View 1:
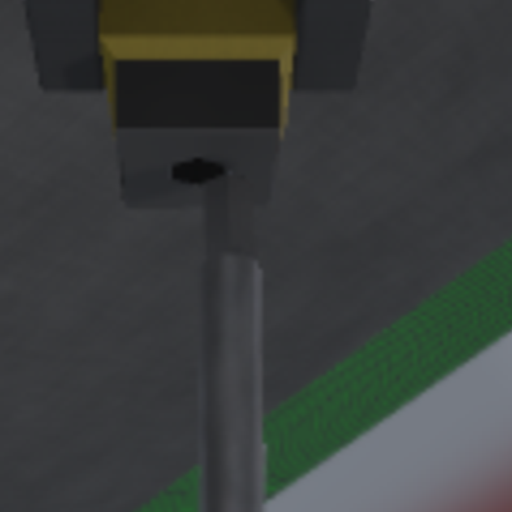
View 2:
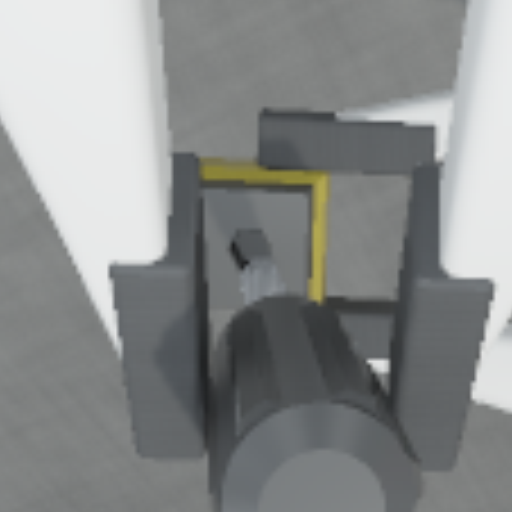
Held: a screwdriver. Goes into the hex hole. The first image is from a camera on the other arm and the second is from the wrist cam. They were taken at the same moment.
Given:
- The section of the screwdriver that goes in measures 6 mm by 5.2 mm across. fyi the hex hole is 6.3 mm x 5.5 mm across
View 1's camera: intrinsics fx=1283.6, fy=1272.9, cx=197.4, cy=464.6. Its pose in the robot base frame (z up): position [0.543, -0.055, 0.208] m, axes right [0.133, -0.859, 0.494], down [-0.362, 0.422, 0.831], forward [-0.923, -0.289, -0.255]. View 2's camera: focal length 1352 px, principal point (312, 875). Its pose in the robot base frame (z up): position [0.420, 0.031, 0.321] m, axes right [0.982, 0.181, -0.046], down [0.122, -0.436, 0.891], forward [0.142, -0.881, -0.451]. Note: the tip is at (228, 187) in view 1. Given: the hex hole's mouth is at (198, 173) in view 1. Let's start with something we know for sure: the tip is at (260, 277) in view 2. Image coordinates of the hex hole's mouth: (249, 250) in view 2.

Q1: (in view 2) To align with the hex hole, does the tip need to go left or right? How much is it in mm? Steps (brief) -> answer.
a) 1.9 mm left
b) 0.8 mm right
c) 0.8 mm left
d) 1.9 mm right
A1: Tip at (260, 277), hex hole at (249, 250)
Gap along the axis ≈ 2.7 mm
Pushed straight in, it lands at (262, 273)
Its miss has a component of 12.5 px right
Scale that way ≈ 6.62 px/mm
Offset = 12.5 / 6.62 = 1.9 mm
Answer: a
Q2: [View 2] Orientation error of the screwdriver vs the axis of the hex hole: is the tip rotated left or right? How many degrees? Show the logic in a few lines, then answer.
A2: Tip at (260, 277)
50 mm back along its center line: (281, 355)
If it were straight, that would be at (217, 351)
The difference has a component of 63.3 px right
At about 8.4 px/mm, that's 63.3 / 8.4 = 7.5 mm
Its rear end leans asin(7.5 / 50) = 9° that way, so its tip points left
Answer: 9 degrees left
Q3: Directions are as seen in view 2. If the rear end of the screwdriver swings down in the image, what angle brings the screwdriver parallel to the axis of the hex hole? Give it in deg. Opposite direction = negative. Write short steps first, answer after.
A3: Tip at (260, 277)
50 mm back along its center line: (281, 355)
If it were straight, that would be at (217, 351)
The difference has a component of 3.9 px down in the image
At about 8.78 px/mm, that's 3.9 / 8.78 = 0.4 mm
Its rear end leans asin(0.4 / 50) = 0° that way
Answer: 0
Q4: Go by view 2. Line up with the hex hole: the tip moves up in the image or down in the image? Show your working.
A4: Tip at (260, 277), hex hole at (249, 250)
Gap along the axis ≈ 2.7 mm
Pushed straight in, it lands at (262, 273)
Its miss has a component of 23.5 px down in the image
Scale that way ≈ 7.17 px/mm
Offset = 23.5 / 7.17 = 3.3 mm
Answer: Up
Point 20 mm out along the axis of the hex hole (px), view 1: (198, 348)
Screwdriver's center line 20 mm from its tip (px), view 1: (230, 355)
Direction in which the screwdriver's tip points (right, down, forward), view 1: [0.00, -0.92, 0.39]
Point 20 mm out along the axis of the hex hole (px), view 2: (233, 273)
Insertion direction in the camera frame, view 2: [0.07, -0.55, 0.83]
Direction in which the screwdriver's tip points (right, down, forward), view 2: [-0.08, -0.56, 0.83]
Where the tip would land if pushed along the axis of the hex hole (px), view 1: (228, 163)
